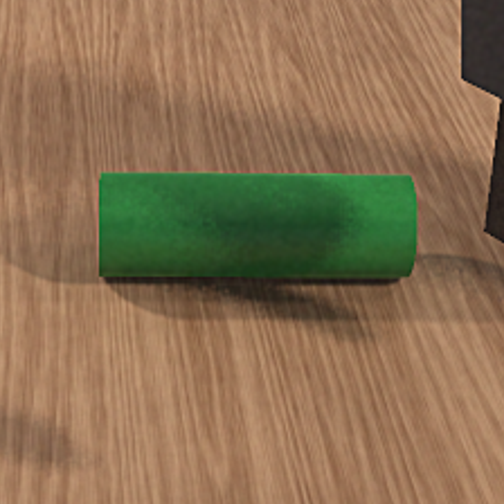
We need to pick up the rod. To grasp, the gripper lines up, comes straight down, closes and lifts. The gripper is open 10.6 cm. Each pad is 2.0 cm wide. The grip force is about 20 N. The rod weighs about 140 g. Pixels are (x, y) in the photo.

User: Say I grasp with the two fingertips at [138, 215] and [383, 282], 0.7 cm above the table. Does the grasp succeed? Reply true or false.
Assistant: false
